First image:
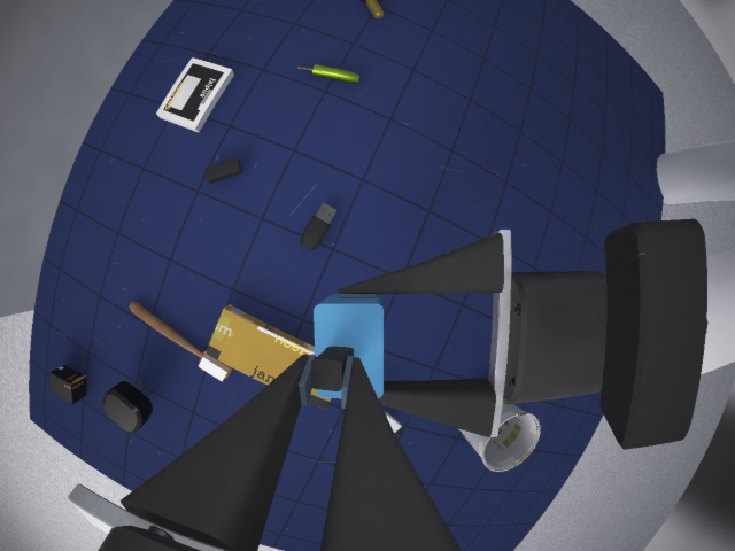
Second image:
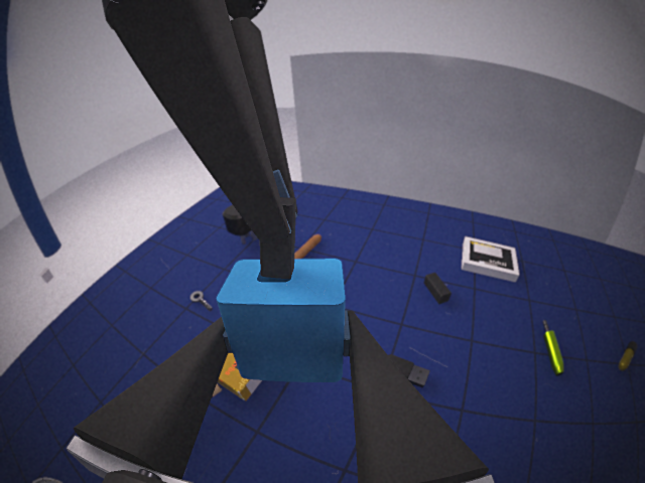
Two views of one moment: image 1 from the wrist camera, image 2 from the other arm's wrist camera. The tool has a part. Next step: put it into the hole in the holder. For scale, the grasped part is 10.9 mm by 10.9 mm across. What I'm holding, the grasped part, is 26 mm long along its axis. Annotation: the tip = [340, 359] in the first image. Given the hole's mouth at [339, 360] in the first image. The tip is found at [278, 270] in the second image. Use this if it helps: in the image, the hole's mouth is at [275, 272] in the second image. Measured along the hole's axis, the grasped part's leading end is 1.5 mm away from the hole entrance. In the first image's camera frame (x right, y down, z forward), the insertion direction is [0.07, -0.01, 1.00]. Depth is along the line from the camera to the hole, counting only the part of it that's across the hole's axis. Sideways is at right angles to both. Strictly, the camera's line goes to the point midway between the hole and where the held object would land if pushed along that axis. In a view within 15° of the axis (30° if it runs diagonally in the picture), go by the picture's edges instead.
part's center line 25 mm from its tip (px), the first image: [326, 374]
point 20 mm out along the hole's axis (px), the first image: [332, 377]
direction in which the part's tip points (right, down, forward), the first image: [0.14, 0.08, 0.99]
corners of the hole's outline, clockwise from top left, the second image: [262, 264], [294, 264], [290, 282], [255, 282]
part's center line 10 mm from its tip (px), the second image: [277, 245]
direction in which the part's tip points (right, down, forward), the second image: [-0.05, 0.94, 0.34]
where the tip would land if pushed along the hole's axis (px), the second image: [278, 274]
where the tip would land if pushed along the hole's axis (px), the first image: [341, 358]
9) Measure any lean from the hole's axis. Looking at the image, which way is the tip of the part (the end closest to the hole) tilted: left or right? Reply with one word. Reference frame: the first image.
right
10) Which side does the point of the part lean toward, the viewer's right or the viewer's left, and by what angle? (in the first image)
The viewer's right, 6°
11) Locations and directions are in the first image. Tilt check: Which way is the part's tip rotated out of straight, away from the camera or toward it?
The tip is rotated 3° away from the camera.
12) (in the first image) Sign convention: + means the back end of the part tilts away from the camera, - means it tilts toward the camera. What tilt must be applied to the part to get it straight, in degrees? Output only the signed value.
+3
